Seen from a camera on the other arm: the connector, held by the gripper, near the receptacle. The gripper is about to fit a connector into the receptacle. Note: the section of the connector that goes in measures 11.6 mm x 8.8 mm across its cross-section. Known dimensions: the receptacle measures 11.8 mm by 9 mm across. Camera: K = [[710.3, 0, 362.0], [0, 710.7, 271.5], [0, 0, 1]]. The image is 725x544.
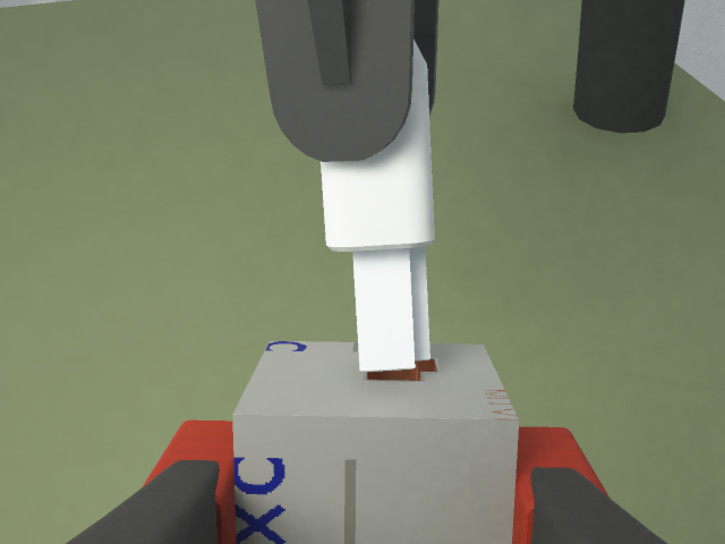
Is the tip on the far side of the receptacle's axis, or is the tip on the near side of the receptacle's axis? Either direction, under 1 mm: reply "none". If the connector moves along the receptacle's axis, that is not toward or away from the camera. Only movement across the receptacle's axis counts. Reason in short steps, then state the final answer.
Tip at [385, 357], receptacle at [393, 364]
Gap along the axis ≈ 1.8 mm
Pushed straight in, it lands at [385, 371]
Its miss has a component of 6.6 px to the near side
Scale that way ≈ 2.58 px/mm
Offset = 6.6 / 2.58 = 2.6 mm
So: near side
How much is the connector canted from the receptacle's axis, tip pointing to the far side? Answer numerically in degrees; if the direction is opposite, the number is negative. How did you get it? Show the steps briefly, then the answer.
If it were straight, the connector would be seen about 71° from end-on
It's seen about 74° from end-on
Its tail end leans 74 - 71 = 3° to the far side, so its tip points to the near side
So: -3
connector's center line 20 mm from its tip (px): [376, 200]
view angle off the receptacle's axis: 71°
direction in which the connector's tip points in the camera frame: [0.06, 0.99, 0.15]
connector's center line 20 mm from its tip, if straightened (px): [388, 201]
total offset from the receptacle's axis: 2.8 mm
